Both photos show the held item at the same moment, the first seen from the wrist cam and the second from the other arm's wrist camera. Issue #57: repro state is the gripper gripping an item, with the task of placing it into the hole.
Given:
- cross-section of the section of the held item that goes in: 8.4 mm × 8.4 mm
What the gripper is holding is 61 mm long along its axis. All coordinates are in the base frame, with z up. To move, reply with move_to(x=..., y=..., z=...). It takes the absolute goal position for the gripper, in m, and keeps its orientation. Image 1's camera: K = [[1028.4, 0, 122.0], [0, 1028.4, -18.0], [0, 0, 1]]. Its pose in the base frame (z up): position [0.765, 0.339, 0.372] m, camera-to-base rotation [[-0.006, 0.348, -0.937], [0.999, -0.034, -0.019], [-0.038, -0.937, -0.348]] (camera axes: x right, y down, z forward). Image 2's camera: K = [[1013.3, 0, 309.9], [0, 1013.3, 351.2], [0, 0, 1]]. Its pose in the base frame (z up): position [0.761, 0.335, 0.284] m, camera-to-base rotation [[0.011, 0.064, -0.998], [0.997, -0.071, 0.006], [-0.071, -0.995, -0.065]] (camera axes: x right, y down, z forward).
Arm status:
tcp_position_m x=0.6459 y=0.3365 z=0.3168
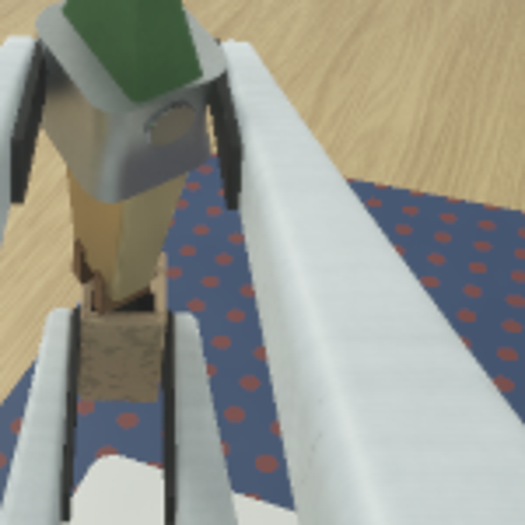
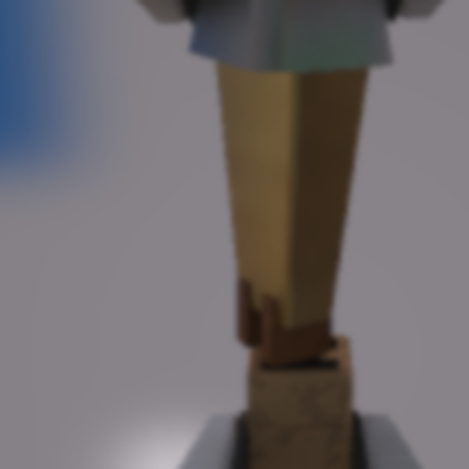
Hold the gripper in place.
move_to(x=0.6459, y=0.3365, z=0.3168)
